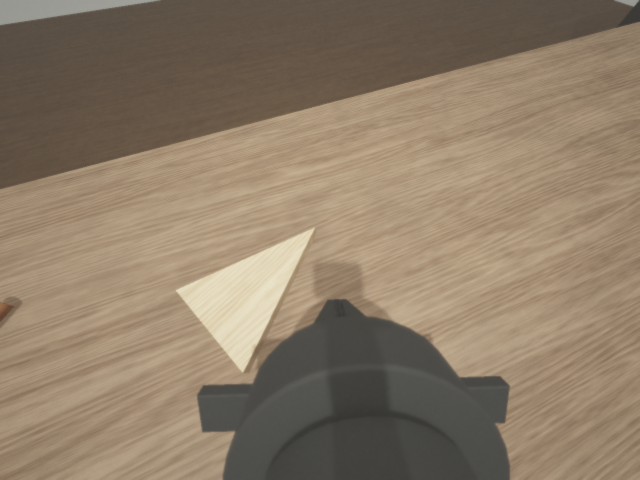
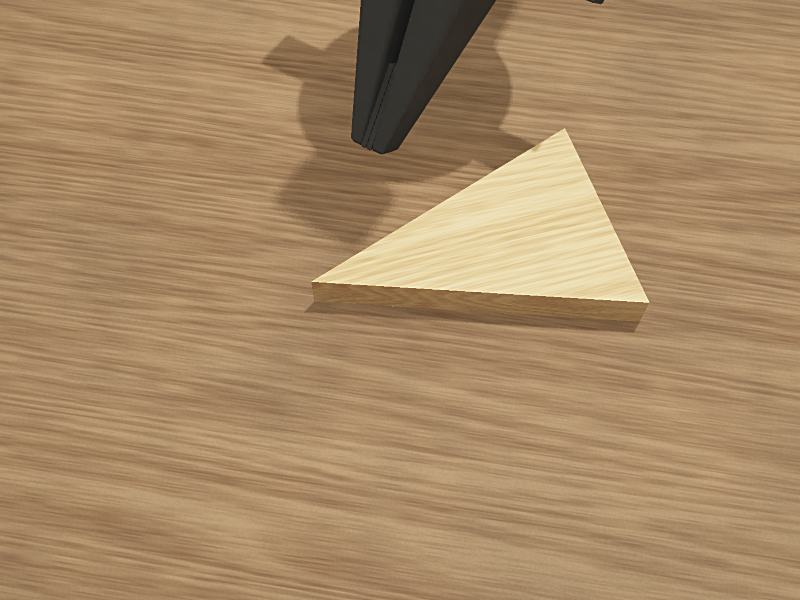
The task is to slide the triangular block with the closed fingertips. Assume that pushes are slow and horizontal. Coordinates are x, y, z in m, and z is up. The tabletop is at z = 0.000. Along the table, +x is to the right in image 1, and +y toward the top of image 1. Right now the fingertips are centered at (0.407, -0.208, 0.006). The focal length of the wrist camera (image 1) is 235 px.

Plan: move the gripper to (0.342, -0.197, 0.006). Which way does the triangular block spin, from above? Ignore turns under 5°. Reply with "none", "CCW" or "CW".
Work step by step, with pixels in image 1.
The push goes from (337, 308) to (250, 294).
In image 1, it goes mostly left.
The center of mass is at (250, 292).
The push's line passes through the center of mass.
Pushing left, through the center of mass, slides it with almost no turn.
Answer: none
